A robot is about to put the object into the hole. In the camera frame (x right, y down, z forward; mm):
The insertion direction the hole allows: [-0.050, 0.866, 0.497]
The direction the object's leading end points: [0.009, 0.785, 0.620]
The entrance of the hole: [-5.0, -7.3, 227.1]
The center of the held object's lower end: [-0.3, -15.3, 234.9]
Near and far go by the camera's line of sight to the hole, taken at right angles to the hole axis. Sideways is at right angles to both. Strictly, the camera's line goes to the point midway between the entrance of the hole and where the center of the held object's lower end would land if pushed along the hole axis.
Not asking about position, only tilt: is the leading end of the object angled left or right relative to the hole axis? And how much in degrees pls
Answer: right, 3°

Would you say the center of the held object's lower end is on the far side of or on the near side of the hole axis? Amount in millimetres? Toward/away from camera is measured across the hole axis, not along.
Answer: far side, 10.9 mm

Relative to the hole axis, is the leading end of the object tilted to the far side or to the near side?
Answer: far side

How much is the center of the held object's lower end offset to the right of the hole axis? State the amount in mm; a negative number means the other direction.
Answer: 4.4
